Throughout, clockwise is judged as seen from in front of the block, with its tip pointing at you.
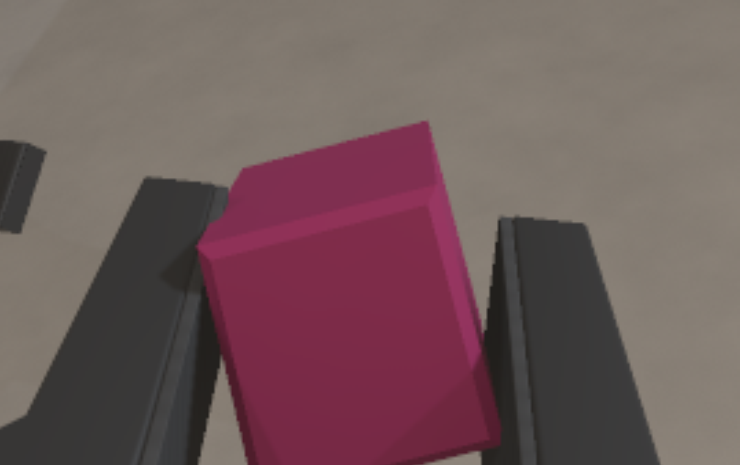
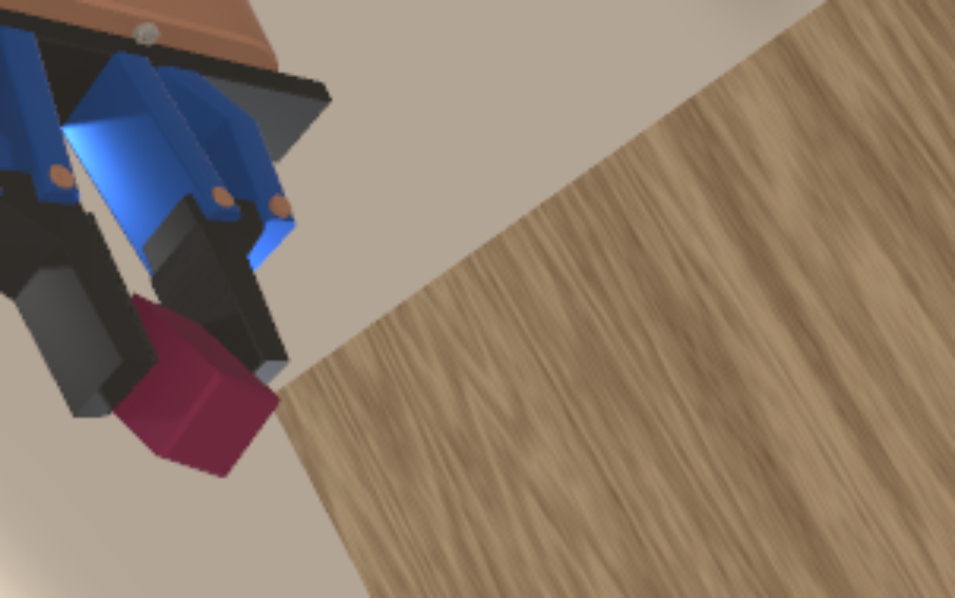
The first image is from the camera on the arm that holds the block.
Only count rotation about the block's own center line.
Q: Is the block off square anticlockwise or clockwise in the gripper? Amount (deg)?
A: 20° clockwise
